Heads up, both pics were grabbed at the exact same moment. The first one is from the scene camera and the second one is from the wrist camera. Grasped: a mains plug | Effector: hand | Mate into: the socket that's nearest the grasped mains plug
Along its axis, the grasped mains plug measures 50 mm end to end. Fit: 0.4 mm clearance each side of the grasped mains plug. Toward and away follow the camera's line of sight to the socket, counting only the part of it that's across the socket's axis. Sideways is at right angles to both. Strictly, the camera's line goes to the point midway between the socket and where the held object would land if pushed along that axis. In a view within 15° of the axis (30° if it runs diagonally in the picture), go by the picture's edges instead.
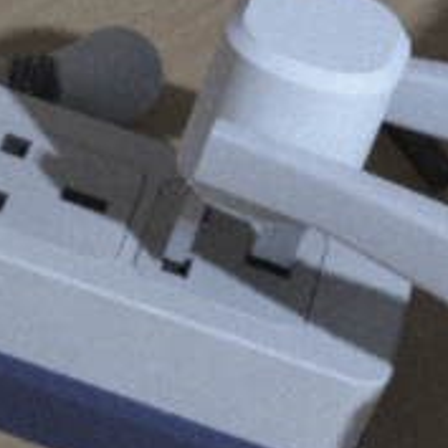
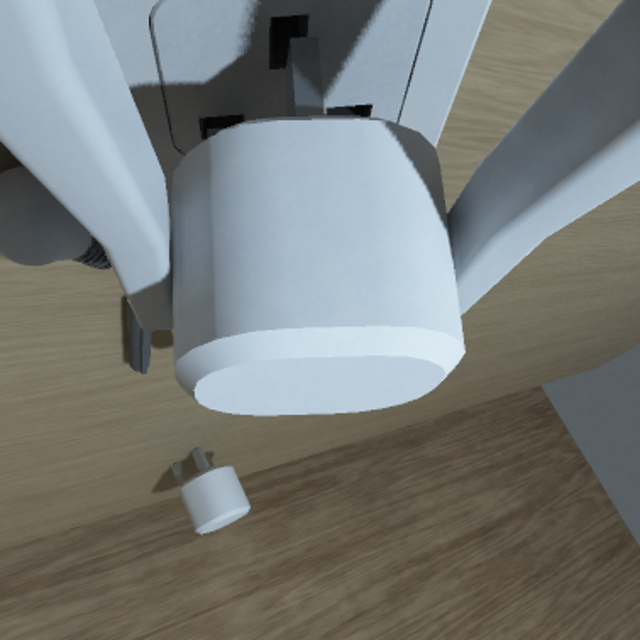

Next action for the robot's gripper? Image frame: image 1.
Turn the mains plug 4 degrees counterclockwise, as seen from its tail end. Move the mains plug 1.1 mm farther from the camera. Then slide it straight in.
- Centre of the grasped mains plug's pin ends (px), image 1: (235, 245)
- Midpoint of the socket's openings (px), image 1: (232, 252)
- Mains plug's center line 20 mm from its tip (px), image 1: (269, 159)
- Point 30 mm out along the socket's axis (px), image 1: (287, 124)
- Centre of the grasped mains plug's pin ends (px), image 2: (294, 93)
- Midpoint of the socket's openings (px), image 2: (286, 81)
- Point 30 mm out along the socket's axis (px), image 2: (300, 245)
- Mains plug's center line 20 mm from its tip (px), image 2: (302, 203)
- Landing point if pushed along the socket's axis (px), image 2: (293, 80)
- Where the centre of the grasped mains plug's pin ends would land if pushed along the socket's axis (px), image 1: (231, 254)
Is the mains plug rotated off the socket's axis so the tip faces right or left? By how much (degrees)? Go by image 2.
1 degree right
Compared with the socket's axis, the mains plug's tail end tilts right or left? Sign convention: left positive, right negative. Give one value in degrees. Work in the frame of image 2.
1
